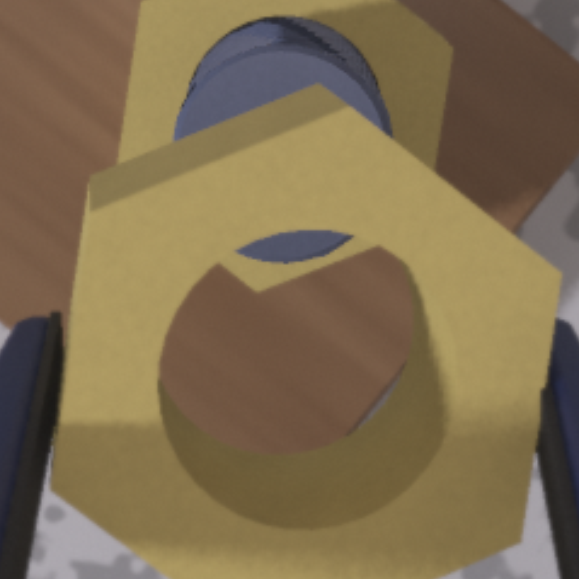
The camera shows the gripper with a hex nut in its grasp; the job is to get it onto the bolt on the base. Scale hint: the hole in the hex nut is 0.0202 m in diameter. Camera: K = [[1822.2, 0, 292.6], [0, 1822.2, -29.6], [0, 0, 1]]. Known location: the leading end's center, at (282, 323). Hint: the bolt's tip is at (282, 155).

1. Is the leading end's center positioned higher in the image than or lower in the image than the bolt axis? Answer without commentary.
lower
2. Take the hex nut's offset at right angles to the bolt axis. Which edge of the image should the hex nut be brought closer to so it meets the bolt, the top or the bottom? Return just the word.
top
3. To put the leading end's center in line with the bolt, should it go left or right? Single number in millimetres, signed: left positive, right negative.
0.1
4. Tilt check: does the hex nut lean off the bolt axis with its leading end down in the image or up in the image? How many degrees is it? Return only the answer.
down, 1°
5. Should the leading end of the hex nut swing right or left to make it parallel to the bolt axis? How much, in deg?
right, 6°
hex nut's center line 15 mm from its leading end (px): (305, 372)
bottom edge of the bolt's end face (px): (282, 258)
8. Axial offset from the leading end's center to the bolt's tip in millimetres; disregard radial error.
Can't tell exactly when looking along the axis: roughly 15 to 32 mm. A side view would help.
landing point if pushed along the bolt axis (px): (283, 265)
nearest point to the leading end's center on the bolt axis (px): (280, 196)
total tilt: 6°
